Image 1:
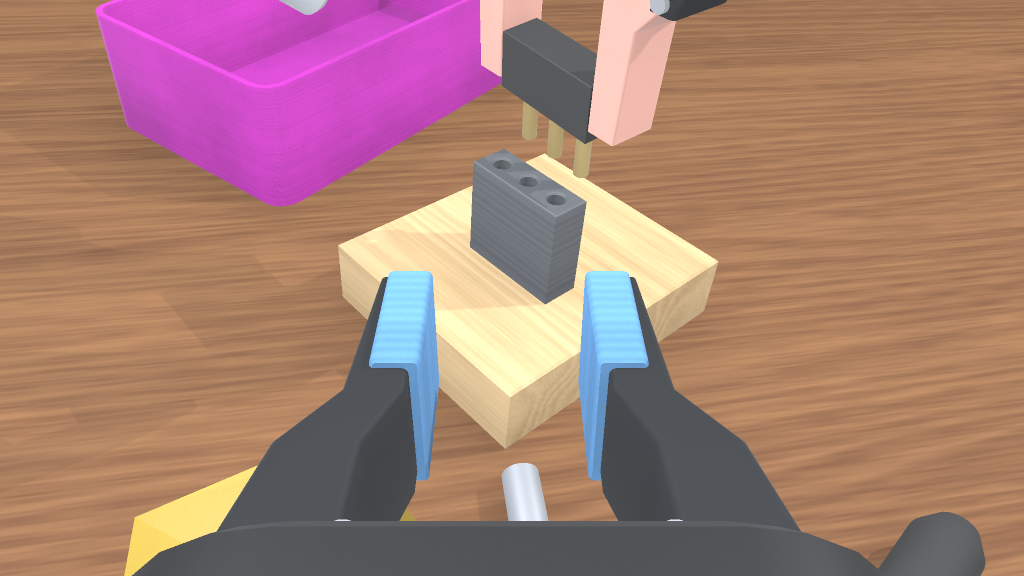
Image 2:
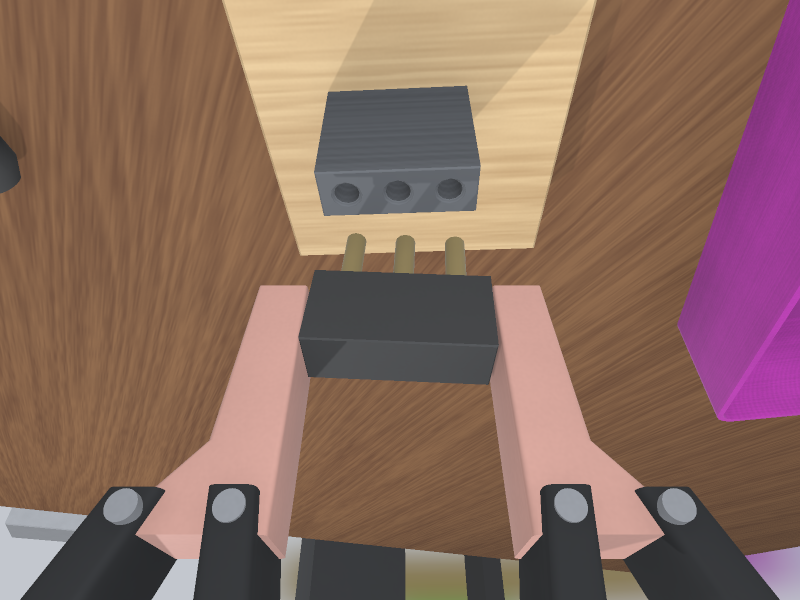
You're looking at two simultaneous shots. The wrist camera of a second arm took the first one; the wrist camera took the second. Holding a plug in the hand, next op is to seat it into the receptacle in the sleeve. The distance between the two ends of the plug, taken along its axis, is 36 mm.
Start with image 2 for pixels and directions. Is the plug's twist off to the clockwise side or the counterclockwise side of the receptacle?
clockwise
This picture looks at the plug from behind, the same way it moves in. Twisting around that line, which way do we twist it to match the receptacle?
Counterclockwise.
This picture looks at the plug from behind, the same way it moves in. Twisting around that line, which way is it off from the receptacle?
Clockwise.
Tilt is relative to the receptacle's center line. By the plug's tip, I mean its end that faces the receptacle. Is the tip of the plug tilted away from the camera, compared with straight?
Yes
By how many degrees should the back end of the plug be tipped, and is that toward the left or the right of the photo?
3°, toward the right.
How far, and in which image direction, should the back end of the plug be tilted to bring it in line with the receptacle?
3° to the right
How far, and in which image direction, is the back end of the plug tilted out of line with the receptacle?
3° to the left
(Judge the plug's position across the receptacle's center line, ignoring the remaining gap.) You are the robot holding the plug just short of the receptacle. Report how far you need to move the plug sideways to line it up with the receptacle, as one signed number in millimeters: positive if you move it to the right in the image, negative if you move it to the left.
-1.7 mm
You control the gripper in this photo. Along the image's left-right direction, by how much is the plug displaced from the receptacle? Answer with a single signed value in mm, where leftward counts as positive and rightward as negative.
-1.7 mm
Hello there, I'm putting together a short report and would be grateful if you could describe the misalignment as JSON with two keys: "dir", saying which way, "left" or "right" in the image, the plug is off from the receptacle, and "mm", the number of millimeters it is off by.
{"dir": "right", "mm": 1.7}
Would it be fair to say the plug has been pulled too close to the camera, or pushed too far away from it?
pushed
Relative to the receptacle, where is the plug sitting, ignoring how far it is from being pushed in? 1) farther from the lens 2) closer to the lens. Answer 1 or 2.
1
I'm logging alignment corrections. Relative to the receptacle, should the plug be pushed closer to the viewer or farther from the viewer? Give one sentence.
It should be pushed closer to the viewer.
